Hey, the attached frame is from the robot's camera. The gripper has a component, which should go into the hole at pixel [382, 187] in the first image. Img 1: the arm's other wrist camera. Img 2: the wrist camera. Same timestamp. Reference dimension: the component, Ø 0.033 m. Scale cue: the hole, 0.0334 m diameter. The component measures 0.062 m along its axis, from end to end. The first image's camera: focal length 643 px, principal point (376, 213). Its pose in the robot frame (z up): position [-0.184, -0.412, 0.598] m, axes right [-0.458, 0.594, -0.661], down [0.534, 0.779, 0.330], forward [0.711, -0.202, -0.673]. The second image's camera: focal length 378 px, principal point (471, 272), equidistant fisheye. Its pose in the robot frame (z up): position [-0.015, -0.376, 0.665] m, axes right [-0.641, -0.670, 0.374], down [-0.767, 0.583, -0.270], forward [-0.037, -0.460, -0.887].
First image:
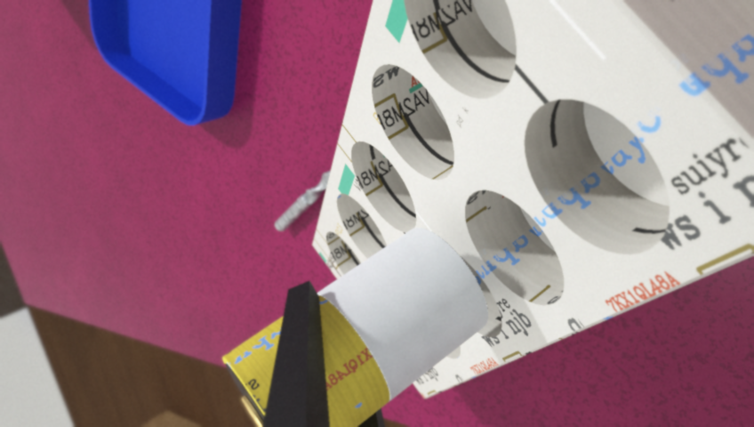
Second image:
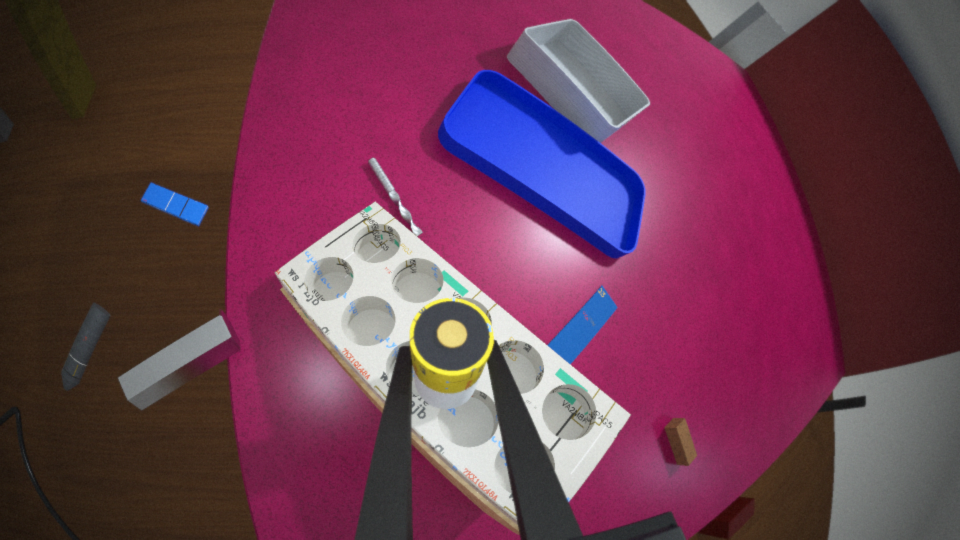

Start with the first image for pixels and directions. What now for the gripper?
Shift the component 32.7 mm toward the top of the picture and 24.2 mm to the far side. Then guide it straight in.
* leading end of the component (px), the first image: (446, 277)
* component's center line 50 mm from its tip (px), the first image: (296, 387)
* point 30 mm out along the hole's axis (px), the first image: (304, 236)
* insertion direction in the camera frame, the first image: [0.79, -0.51, 0.35]
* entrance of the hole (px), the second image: (464, 321)
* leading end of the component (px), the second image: (445, 379)
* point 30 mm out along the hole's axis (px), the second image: (469, 297)
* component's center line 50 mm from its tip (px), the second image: (450, 345)
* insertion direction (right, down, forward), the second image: [-0.10, 0.54, 0.83]
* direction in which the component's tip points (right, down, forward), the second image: [-0.10, 0.54, 0.83]
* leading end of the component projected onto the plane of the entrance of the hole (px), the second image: (444, 384)
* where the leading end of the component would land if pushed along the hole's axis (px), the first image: (471, 260)
